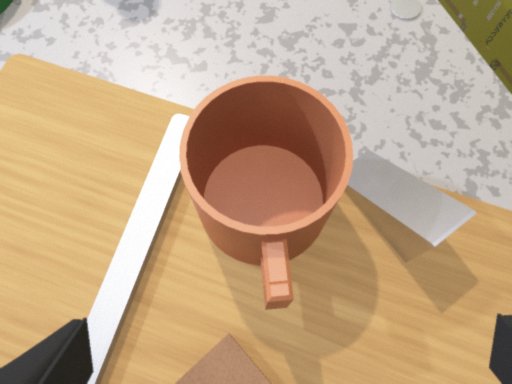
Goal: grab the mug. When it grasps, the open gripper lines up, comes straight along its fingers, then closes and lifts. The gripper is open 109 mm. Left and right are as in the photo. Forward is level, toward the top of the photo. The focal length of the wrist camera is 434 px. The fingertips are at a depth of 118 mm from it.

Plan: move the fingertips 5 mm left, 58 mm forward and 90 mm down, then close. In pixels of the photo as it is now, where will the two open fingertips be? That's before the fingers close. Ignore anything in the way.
(159, 225) and (371, 223)

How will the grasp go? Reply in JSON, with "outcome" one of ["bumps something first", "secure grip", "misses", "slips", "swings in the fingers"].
{"outcome": "secure grip"}

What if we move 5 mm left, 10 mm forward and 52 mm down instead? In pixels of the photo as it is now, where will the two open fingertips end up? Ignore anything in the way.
(129, 317) and (407, 314)
